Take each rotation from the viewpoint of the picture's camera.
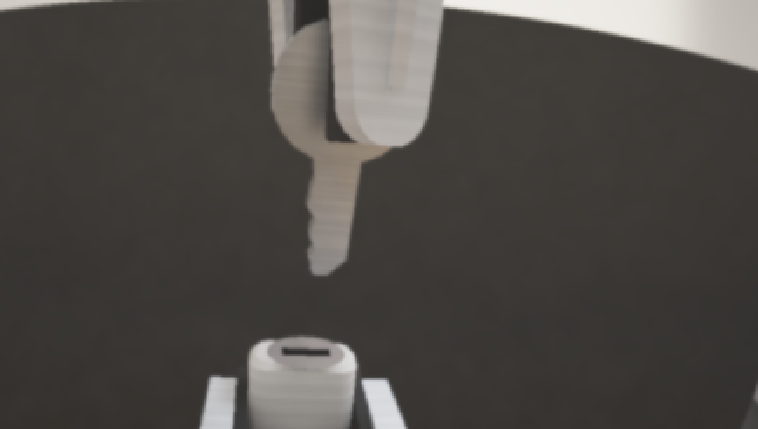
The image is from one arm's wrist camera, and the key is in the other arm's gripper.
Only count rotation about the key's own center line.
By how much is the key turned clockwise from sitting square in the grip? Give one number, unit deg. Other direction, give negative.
21

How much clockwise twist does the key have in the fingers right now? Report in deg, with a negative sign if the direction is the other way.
21
